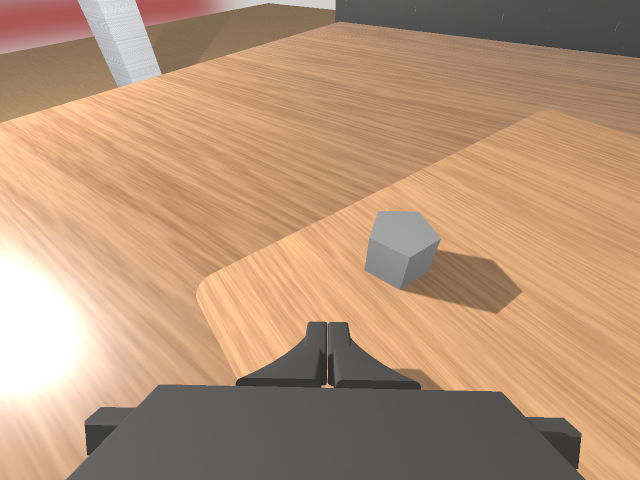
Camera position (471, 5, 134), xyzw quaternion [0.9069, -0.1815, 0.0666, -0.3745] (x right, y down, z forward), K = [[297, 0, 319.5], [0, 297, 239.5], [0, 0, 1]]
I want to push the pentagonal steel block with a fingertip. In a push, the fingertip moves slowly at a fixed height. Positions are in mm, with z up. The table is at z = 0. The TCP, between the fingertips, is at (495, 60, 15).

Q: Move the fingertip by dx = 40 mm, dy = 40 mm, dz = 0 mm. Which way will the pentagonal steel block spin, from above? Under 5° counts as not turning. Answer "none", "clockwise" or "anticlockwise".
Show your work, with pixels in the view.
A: The push goes from (327, 335) to (365, 245).
In the view, it goes mostly up.
The center of mass is at (398, 247).
The push's line passes left of the center of mass.
Pushing up, left of the center of mass, turns it clockwise.
Answer: clockwise
